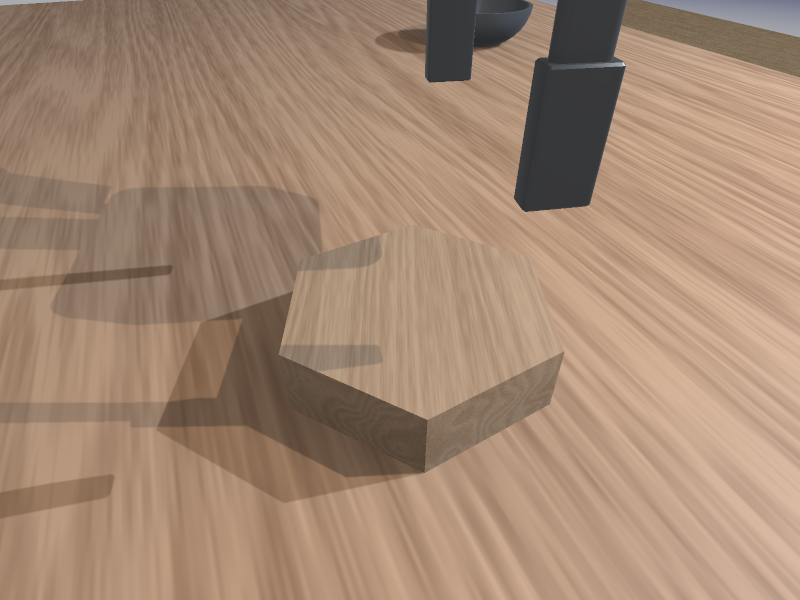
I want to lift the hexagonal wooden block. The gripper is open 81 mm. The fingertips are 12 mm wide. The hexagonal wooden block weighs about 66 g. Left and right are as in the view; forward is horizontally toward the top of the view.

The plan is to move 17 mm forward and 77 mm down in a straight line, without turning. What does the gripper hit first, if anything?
The hexagonal wooden block
